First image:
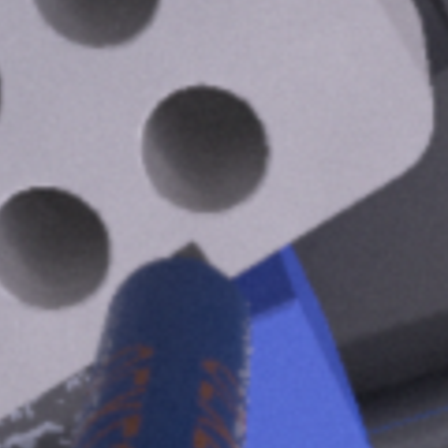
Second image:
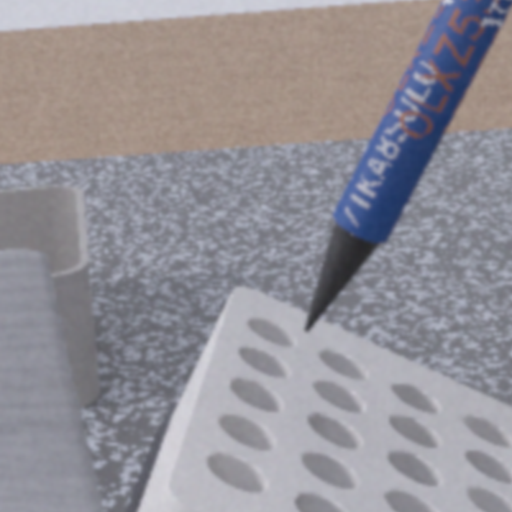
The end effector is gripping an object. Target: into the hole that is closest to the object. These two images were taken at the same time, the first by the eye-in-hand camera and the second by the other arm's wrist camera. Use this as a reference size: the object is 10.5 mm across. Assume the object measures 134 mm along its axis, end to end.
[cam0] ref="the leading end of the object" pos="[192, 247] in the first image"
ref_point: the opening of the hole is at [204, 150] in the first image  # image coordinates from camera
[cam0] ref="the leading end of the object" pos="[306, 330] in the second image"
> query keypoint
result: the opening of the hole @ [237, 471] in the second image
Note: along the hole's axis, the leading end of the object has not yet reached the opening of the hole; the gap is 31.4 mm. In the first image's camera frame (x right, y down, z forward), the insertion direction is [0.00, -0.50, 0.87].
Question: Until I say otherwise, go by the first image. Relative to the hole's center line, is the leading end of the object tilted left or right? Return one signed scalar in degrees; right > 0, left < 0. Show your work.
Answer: Leading end at [192, 247]
30 mm back along its center line: [173, 364]
If it were straight, that would be at [166, 374]
The difference has a component of 7.6 px right
At about 14.63 px/mm, that's 7.6 / 14.63 = 0.5 mm
Its tail end leans asin(0.5 / 30) = 1° that way, so its leading end points left
Answer: -1
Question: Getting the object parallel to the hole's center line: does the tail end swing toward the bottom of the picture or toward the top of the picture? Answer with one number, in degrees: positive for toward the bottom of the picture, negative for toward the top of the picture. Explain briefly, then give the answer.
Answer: Leading end at [192, 247]
30 mm back along its center line: [173, 364]
If it were straight, that would be at [166, 374]
The difference has a component of 9.7 px toward the top of the picture
At about 14.05 px/mm, that's 9.7 / 14.05 = 0.7 mm
Its tail end leans asin(0.7 / 30) = 1° that way, so its leading end points toward the bottom of the picture
Answer: 1
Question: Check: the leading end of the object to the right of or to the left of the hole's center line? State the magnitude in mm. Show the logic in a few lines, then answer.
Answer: Leading end at [192, 247], hole at [204, 150]
Gap along the axis ≈ 31.4 mm
Pushed straight in, it lands at [212, 149]
Its miss has a component of 8.7 px right
Scale that way ≈ 10.8 px/mm
Offset = 8.7 / 10.8 = 0.8 mm
Answer: 0.8 mm right
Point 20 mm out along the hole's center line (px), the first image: [191, 210]
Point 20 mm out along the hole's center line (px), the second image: [281, 382]
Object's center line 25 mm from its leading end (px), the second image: [368, 211]
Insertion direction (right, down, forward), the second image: [-0.37, 0.85, 0.37]
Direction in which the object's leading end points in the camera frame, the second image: [-0.37, 0.84, 0.39]
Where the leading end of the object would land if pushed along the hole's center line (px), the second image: [234, 472]
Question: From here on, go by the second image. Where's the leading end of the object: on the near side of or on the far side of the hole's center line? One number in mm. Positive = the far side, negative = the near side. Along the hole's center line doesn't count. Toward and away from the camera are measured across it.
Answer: -0.8
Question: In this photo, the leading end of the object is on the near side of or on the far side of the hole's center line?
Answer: Near side
